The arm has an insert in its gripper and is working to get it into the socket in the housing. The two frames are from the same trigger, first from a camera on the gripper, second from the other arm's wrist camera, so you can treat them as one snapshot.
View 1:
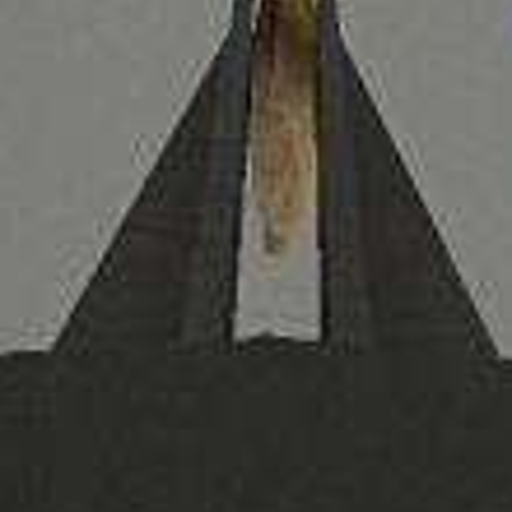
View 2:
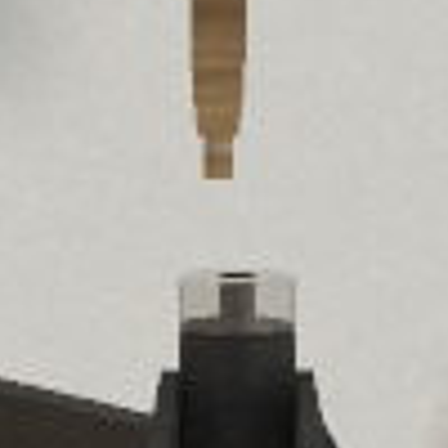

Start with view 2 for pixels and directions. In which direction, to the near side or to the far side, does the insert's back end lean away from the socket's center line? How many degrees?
0.9 deg to the far side
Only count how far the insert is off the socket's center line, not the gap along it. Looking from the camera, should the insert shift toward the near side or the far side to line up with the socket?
Near side
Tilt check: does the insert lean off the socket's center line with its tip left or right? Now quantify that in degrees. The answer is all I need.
0.4 deg left
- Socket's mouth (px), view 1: [265, 343]
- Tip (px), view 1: [276, 249]
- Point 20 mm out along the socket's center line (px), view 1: [268, 195]
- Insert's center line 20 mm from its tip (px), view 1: [283, 98]
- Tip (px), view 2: [218, 177]
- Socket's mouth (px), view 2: [237, 275]
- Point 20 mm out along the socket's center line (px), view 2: [237, 102]
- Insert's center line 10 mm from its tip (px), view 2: [218, 91]
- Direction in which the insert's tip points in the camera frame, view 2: [-0.01, 0.99, 0.16]
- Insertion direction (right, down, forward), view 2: [0.00, 0.98, 0.17]
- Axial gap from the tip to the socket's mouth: 11.2 mm
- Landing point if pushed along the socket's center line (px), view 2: [218, 272]
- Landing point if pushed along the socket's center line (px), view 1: [275, 330]
